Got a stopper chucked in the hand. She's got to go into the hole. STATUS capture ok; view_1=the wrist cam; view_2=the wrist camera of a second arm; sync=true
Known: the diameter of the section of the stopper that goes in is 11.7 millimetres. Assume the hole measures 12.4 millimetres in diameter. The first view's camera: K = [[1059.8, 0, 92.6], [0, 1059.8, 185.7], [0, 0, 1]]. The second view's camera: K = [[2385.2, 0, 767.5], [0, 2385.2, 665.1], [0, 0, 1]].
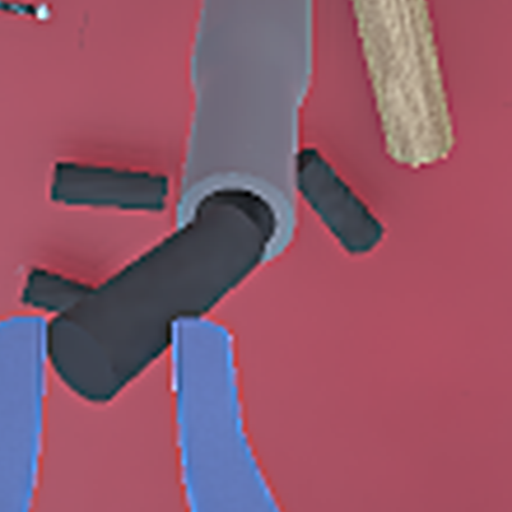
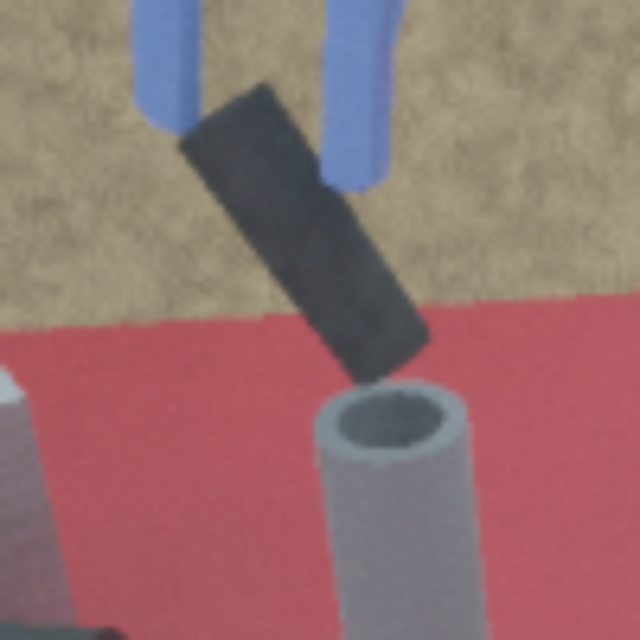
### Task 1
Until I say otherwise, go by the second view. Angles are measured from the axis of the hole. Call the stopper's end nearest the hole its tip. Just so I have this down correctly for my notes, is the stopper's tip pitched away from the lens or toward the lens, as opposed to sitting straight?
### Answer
Toward
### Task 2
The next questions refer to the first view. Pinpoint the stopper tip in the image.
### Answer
x=233, y=236
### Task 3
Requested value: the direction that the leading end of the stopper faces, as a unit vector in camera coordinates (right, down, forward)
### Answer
[0.67, -0.44, 0.60]
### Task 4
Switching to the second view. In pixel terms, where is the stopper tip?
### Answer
x=394, y=360
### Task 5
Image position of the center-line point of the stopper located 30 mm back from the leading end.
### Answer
x=238, y=137
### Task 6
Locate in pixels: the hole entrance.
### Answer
x=390, y=420
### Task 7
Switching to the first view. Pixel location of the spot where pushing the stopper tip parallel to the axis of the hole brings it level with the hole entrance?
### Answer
x=236, y=209
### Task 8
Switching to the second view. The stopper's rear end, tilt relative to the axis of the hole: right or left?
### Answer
left
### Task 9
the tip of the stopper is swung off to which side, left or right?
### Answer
right
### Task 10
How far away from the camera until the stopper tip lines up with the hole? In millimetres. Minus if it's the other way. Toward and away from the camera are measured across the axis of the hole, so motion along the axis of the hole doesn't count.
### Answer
-2.0
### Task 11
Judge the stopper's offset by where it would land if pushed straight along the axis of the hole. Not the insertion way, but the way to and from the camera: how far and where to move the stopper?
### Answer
2.0 mm closer to the camera
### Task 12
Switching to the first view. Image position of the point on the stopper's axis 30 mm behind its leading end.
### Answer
x=95, y=347
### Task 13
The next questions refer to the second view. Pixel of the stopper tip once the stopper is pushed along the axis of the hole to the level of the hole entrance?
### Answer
x=400, y=410
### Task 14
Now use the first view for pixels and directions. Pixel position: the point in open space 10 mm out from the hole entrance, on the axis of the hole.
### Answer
x=230, y=263
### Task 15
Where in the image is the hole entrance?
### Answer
x=234, y=221
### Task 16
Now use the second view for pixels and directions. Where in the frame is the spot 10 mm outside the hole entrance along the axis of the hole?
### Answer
x=381, y=345
